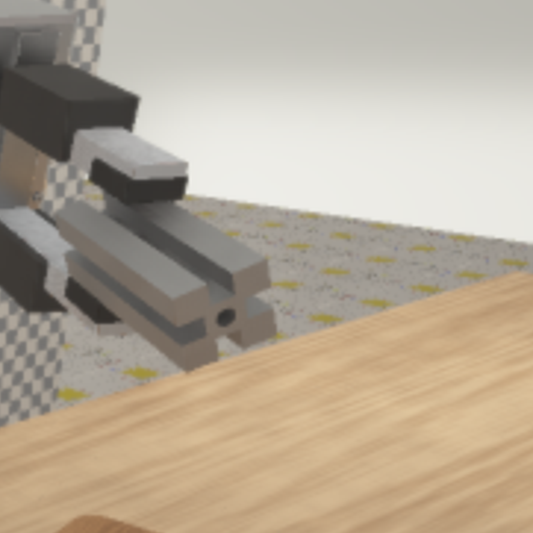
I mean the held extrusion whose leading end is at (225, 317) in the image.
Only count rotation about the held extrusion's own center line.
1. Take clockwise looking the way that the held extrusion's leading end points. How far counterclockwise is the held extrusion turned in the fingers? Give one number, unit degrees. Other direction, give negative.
-23.2
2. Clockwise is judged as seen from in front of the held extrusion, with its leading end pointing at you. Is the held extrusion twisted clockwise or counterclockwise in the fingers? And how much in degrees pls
23.2 degrees counterclockwise
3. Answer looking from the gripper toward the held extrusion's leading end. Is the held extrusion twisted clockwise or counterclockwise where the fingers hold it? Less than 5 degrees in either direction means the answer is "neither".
Clockwise
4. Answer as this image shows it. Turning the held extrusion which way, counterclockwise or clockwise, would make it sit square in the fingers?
Clockwise
